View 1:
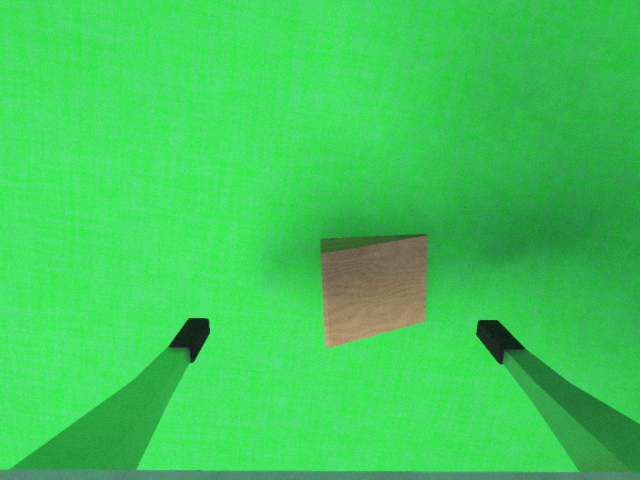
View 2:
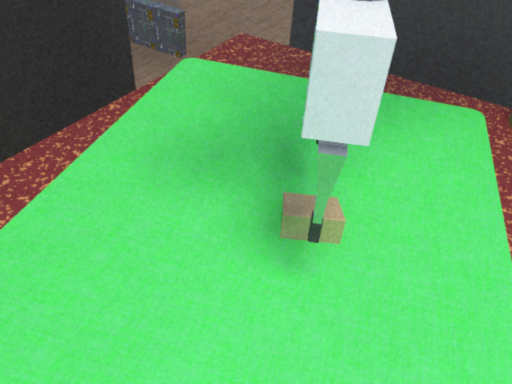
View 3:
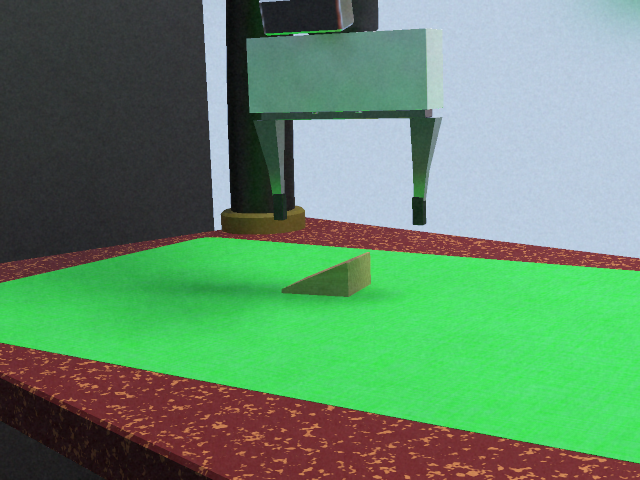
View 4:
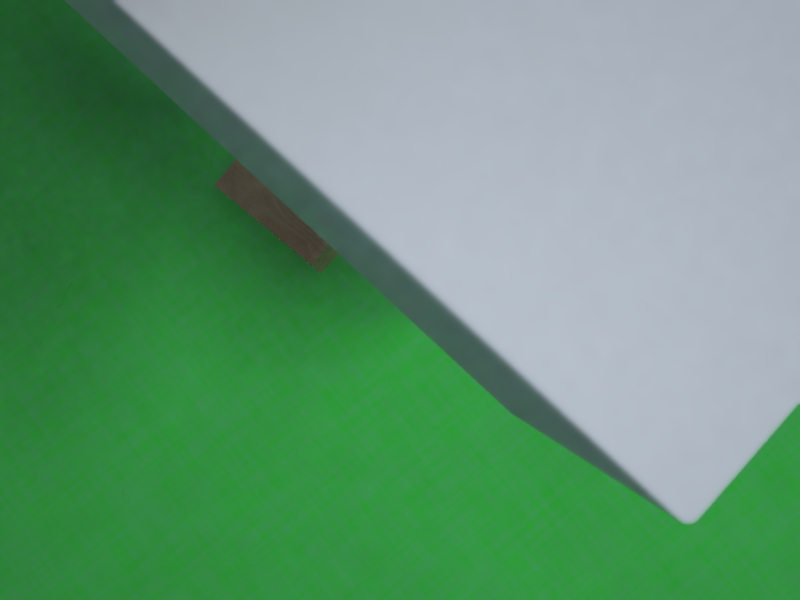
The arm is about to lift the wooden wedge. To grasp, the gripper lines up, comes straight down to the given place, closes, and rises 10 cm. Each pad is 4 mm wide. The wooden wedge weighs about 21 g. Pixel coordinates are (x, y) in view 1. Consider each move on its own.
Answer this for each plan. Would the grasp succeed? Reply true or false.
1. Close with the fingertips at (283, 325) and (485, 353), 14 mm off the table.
false
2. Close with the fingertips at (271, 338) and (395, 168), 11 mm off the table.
false
